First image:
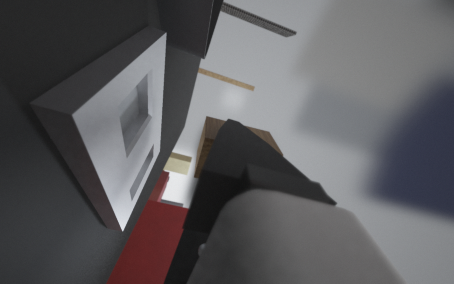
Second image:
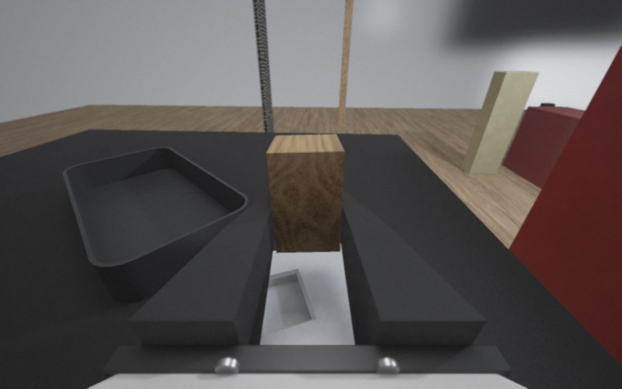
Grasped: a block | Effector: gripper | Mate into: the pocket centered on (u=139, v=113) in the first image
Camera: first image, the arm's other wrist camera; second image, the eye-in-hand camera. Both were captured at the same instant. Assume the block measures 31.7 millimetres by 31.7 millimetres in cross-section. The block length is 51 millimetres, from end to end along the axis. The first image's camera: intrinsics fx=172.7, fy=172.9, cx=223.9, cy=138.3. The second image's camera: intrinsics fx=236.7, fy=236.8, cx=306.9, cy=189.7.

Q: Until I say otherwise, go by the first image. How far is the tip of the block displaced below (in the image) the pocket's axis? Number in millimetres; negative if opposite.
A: 8.8
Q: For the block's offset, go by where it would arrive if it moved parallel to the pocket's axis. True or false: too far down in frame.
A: True
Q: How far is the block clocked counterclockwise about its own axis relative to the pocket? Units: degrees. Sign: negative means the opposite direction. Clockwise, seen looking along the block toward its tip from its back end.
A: -17
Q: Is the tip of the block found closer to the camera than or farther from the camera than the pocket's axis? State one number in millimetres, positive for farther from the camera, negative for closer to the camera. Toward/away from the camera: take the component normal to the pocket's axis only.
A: 21.5
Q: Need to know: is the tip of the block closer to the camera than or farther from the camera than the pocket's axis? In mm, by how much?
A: 21.5 mm farther
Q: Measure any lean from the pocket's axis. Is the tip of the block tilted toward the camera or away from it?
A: toward
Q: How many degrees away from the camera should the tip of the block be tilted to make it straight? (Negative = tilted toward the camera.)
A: 3°
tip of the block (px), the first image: x=200, y=145
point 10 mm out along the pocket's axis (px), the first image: x=158, y=118
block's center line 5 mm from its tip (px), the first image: x=207, y=146
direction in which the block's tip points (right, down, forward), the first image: [-0.96, -0.22, -0.20]
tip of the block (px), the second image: x=308, y=233
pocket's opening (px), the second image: x=276, y=299
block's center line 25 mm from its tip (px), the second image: x=307, y=193
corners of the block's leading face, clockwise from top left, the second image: x=282, y=218, x=333, y=217, x=340, y=251, x=276, y=253
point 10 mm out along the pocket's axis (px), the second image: x=275, y=287
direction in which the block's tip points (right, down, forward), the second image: [0.02, 0.90, 0.43]
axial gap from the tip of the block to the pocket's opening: 37.0 mm
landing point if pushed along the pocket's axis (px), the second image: x=308, y=279
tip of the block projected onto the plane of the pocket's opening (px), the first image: x=146, y=130
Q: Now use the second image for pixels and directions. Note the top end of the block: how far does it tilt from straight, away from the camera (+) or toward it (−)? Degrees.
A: 4°
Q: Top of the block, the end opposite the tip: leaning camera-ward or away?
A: Away
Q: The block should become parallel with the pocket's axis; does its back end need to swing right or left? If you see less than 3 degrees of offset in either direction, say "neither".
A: neither
